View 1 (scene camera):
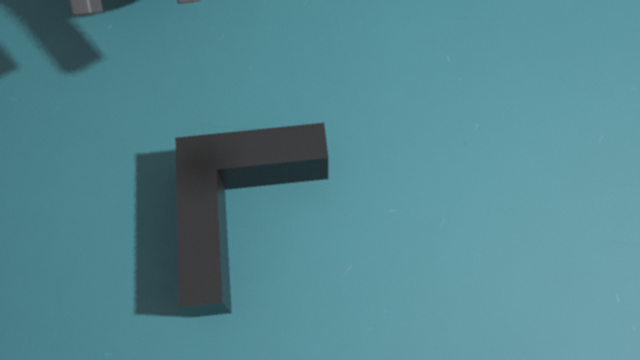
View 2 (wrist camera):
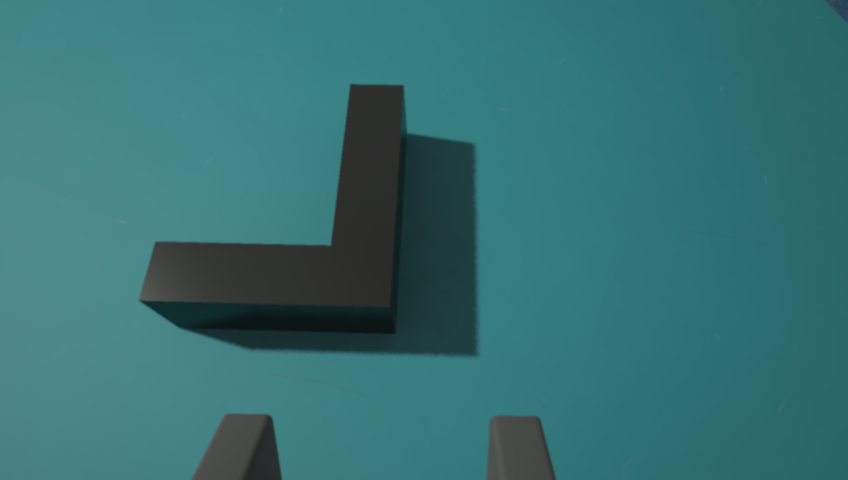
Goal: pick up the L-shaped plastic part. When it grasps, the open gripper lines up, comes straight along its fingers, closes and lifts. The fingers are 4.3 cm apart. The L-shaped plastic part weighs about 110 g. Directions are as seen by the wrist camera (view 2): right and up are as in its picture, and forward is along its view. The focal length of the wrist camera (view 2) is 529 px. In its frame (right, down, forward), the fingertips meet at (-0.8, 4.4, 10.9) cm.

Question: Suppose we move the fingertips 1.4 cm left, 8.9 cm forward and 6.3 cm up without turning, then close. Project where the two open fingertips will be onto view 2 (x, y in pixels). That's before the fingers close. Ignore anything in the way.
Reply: (305, 191) and (420, 191)

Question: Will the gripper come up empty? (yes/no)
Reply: no

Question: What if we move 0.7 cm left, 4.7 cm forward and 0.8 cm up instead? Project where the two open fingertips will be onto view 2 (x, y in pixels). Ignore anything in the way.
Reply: (300, 364) and (445, 365)

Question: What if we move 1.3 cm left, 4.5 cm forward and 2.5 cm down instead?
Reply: (276, 475) and (423, 476)
